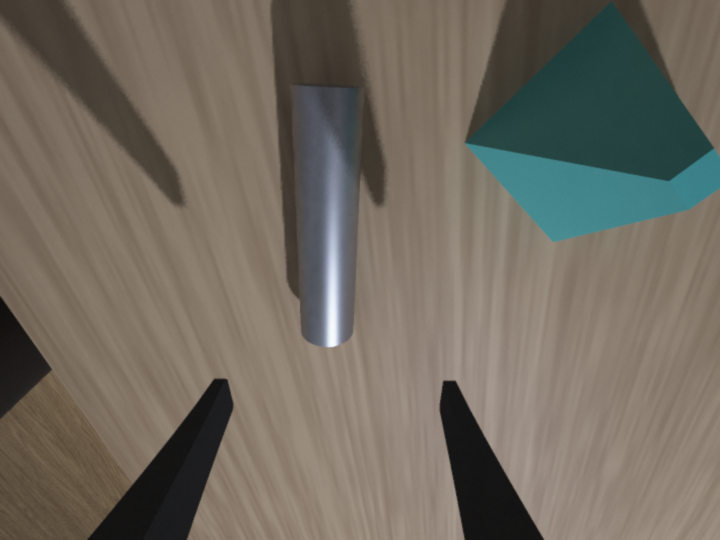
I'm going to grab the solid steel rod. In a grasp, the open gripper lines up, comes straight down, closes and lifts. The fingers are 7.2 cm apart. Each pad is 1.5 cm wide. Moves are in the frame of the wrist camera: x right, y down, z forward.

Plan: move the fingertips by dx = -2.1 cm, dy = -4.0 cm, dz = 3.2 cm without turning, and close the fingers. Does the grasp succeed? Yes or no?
Yes

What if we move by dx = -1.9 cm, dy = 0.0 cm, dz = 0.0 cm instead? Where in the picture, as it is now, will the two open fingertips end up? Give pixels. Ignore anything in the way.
(176, 391) and (386, 393)

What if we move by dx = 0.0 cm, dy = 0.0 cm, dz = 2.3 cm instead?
(250, 372) and (428, 374)

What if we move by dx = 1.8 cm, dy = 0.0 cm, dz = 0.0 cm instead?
(282, 391) and (493, 393)

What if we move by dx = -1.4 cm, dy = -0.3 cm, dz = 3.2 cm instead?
(224, 359) and (391, 361)

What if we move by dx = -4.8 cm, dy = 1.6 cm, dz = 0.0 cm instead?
(90, 438) and (299, 440)

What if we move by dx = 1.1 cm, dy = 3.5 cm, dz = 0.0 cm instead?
(264, 494) and (474, 496)

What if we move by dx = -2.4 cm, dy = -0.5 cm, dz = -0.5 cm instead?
(153, 380) and (371, 381)
